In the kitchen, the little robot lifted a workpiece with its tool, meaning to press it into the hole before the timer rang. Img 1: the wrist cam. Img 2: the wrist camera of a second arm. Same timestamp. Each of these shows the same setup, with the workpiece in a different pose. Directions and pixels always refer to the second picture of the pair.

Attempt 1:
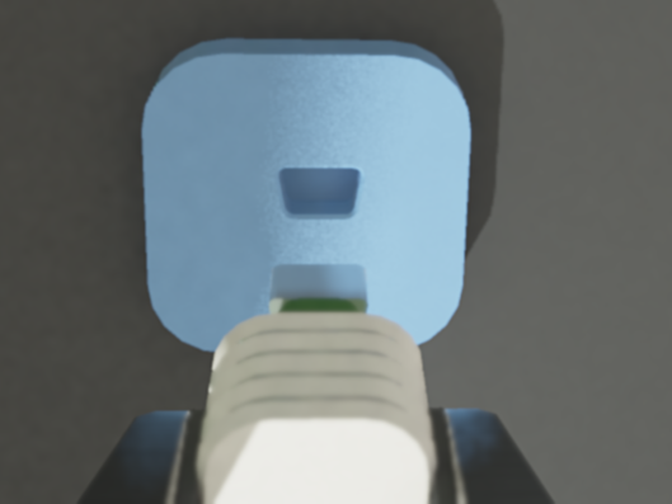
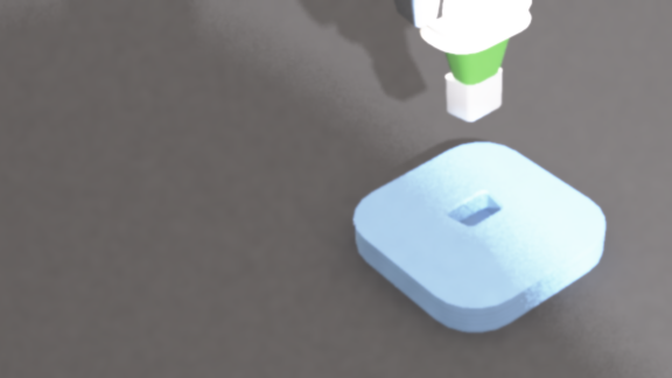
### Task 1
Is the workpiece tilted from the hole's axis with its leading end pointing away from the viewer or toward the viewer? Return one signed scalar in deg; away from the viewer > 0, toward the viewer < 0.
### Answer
0
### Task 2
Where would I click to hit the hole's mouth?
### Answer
(476, 209)
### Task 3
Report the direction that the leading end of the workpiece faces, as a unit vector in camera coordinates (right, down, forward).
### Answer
[0.05, 0.69, 0.72]

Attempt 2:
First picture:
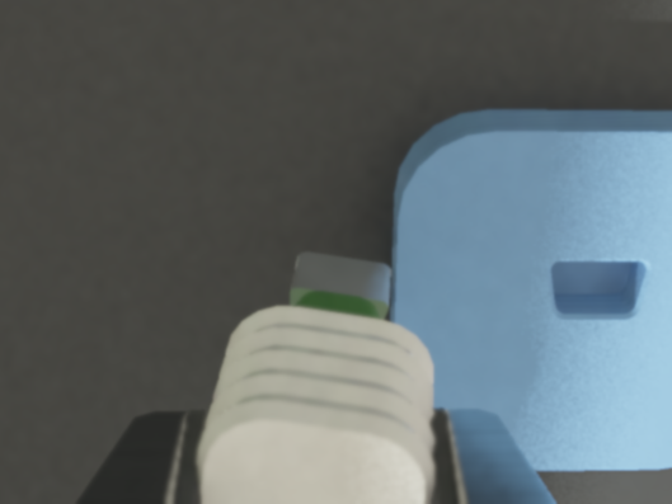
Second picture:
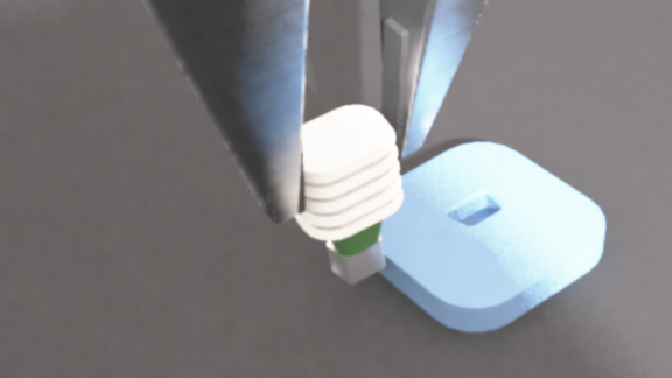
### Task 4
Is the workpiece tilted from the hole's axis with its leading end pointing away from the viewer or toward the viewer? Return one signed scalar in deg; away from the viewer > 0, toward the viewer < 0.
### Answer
5
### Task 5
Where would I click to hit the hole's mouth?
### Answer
(476, 209)
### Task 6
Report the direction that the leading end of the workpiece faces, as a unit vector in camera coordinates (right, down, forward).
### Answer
[0.08, 0.63, 0.77]

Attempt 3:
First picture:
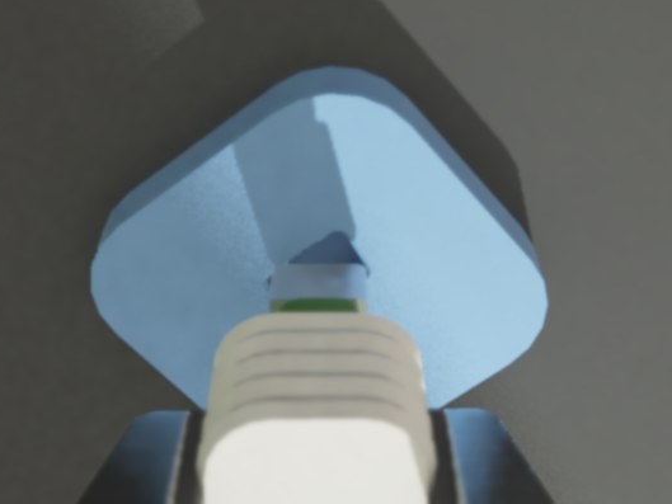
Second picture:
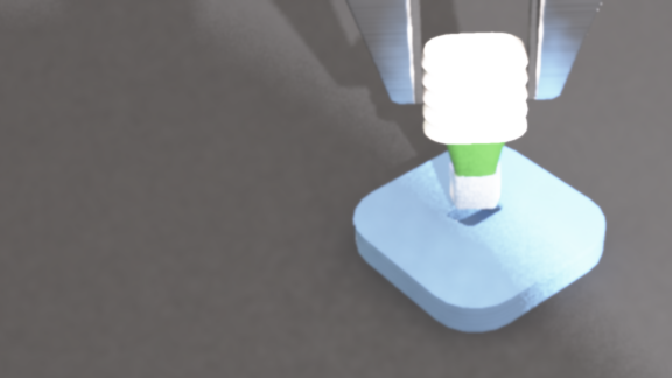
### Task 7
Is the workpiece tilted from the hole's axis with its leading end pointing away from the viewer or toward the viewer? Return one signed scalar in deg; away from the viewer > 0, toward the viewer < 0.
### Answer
-8
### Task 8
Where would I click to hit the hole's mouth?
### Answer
(476, 209)
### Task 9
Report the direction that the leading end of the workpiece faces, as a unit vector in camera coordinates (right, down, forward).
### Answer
[0.04, 0.78, 0.62]

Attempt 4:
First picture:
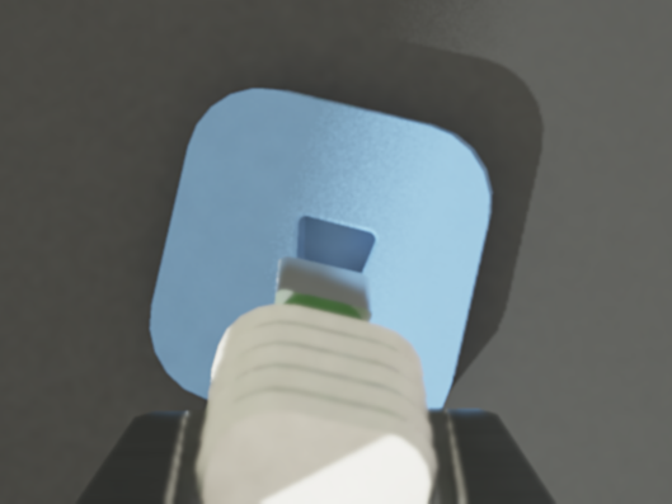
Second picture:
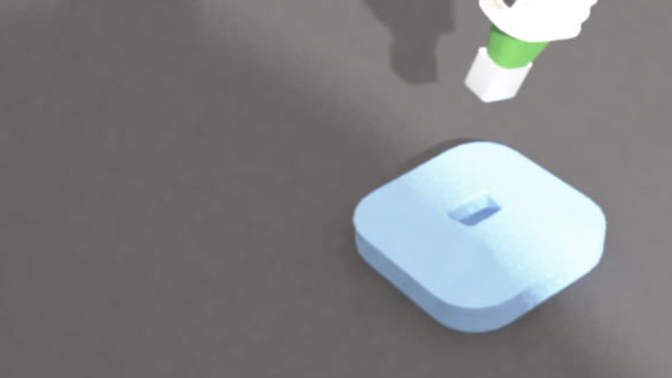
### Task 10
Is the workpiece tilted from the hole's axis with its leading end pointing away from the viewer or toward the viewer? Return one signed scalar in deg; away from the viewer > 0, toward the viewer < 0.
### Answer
2
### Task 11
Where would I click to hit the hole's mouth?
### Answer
(476, 209)
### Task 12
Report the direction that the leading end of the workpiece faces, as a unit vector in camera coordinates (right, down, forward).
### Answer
[-0.34, 0.61, 0.71]

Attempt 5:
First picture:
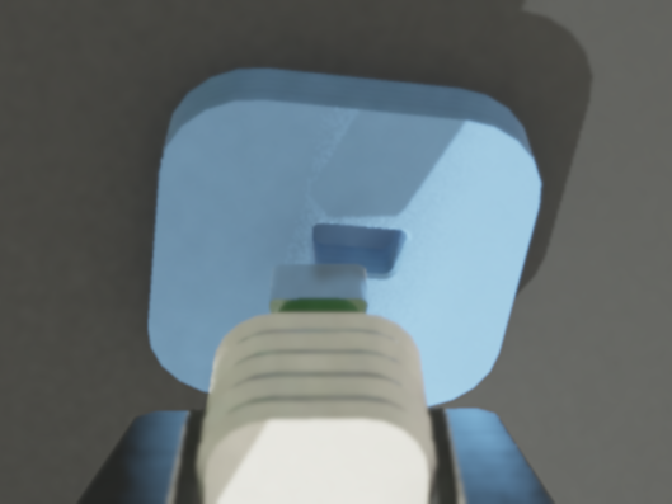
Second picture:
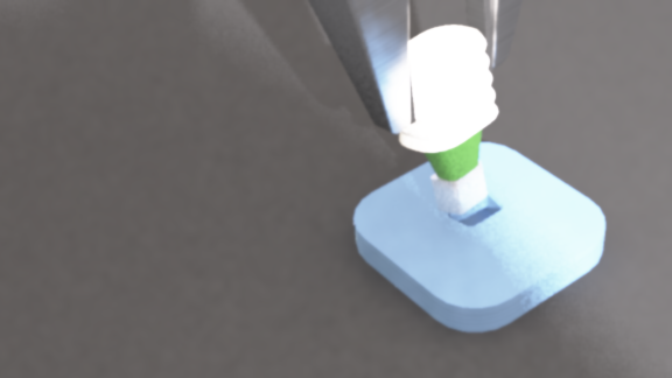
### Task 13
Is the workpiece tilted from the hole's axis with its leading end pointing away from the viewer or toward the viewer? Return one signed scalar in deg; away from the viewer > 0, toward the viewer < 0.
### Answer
-7
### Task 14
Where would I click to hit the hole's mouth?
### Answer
(476, 209)
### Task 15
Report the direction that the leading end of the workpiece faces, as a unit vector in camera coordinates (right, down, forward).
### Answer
[0.20, 0.77, 0.61]
